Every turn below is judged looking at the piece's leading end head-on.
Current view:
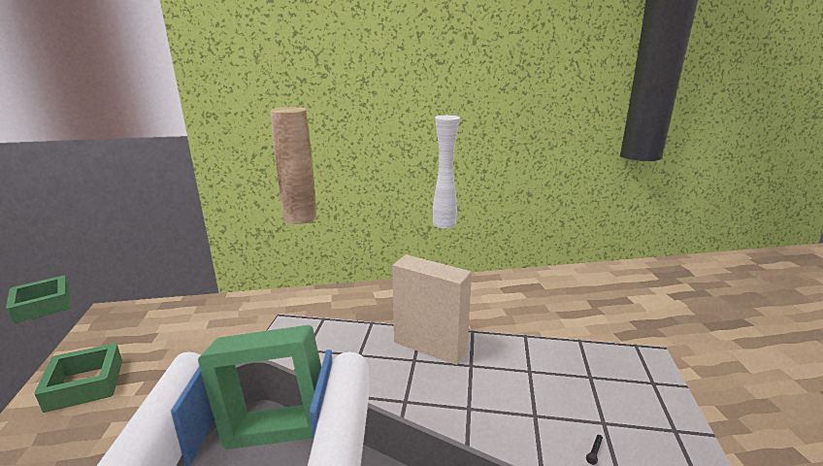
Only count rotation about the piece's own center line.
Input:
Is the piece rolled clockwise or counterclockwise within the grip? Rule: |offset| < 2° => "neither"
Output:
Clockwise
